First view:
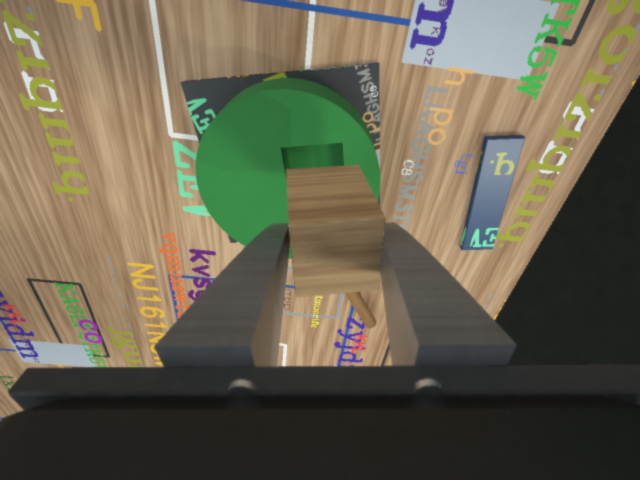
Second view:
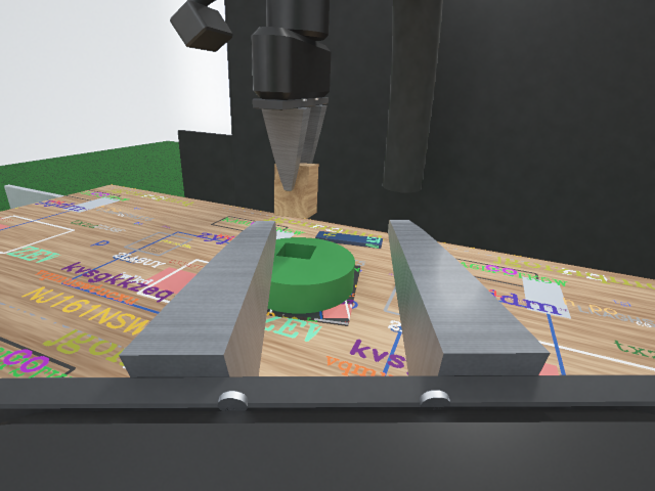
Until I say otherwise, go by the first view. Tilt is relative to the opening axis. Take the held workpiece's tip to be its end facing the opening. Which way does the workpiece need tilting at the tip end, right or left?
Right

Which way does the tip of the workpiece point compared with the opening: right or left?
Left

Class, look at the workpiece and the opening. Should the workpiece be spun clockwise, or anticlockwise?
anticlockwise

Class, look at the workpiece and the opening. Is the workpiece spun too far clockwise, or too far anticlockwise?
clockwise

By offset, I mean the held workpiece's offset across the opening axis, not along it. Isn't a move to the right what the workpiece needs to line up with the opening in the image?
No

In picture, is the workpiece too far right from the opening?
Yes

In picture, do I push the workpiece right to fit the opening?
No

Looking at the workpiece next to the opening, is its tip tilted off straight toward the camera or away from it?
Its tip is tilted off away from the camera.

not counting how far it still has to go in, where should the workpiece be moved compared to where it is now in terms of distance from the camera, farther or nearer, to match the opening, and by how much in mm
farther, 3.5 mm

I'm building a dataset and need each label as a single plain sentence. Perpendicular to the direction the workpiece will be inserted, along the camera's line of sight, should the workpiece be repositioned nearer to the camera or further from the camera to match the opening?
It should be repositioned further from the camera.
